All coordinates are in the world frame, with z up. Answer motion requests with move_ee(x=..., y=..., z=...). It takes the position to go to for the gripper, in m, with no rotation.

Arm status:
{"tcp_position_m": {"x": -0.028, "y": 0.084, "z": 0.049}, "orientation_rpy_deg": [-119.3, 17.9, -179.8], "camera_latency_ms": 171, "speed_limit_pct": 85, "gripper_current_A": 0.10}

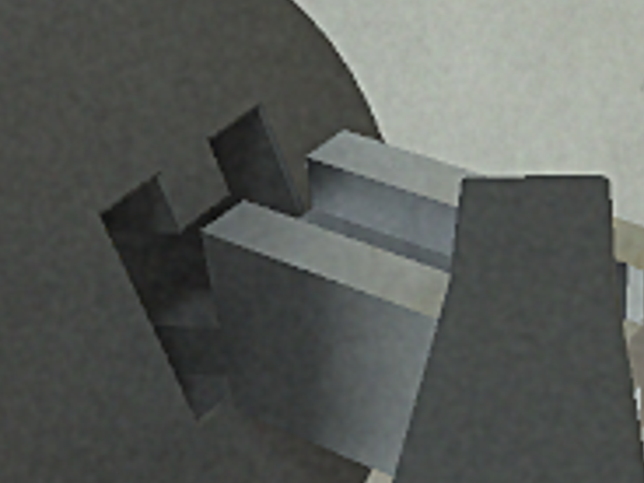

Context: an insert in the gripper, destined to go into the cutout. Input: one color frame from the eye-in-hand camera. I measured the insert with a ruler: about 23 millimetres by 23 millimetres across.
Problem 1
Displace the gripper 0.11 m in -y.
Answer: move_ee(x=-0.028, y=-0.026, z=0.049)
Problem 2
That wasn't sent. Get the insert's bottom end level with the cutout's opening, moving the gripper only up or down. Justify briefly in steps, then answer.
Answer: Now at {"x": -0.028, "y": 0.084, "z": 0.049}
Move by {"x": 0.000, "y": 0.000, "z": -0.004}
x: -0.028 + 0.000 = -0.028
y: 0.084 + 0.000 = 0.084
z: 0.049 - 0.004 = 0.045
So: move_ee(x=-0.028, y=0.084, z=0.045)
